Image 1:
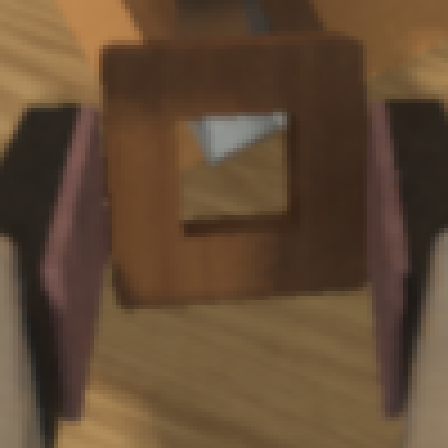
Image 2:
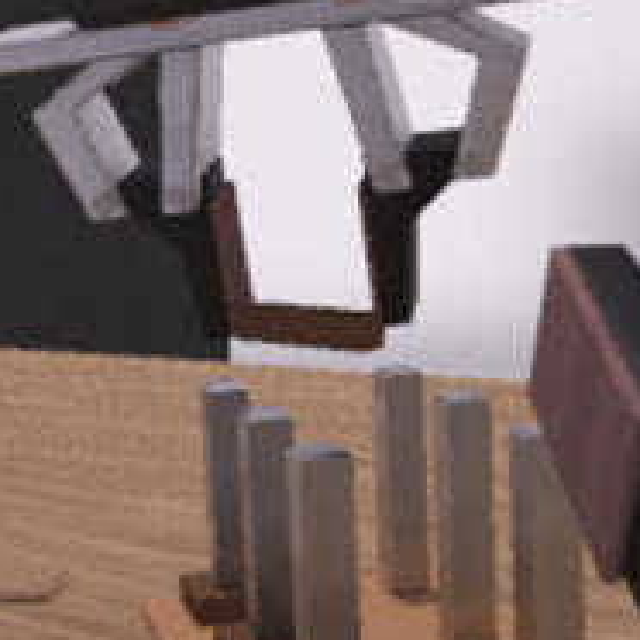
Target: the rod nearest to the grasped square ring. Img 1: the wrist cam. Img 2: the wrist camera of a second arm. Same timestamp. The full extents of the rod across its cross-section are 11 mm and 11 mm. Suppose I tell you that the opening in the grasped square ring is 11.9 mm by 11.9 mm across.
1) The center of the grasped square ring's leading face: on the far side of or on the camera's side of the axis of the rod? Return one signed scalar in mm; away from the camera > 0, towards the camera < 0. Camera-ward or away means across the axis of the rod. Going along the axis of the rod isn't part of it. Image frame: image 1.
-1
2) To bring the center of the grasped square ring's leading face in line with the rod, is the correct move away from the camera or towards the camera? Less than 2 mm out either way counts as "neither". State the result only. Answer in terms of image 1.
neither
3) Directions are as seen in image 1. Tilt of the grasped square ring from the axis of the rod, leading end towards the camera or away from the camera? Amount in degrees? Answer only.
away, 5°
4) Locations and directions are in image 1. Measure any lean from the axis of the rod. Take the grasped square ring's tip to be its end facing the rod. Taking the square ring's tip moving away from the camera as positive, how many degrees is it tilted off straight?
5°
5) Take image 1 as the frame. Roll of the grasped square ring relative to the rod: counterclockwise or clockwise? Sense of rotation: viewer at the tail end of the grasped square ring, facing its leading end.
clockwise
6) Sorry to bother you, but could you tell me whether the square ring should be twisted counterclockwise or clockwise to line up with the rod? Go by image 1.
Counterclockwise
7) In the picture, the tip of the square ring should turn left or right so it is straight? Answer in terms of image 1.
right
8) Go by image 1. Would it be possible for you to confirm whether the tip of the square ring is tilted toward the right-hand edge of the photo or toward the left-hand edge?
It is tilted toward the left-hand edge.
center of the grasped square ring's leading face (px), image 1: [229, 160]
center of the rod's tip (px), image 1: [231, 112]
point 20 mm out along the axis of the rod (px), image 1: [235, 163]
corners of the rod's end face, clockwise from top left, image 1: [183, 97], [247, 65], [279, 126], [216, 158]
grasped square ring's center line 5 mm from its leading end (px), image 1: [236, 171]
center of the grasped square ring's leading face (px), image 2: [311, 344]
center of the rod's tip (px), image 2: [319, 447]
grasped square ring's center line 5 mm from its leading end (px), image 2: [314, 319]
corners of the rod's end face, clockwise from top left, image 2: [293, 445], [333, 441], [345, 449], [303, 453]
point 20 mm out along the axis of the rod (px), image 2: [314, 349]
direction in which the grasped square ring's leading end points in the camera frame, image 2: [-0.08, 0.99, 0.08]
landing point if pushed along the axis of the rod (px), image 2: [316, 446]
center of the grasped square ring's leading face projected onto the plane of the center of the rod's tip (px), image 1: [225, 106]
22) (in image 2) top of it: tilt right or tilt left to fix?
left
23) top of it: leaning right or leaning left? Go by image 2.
right
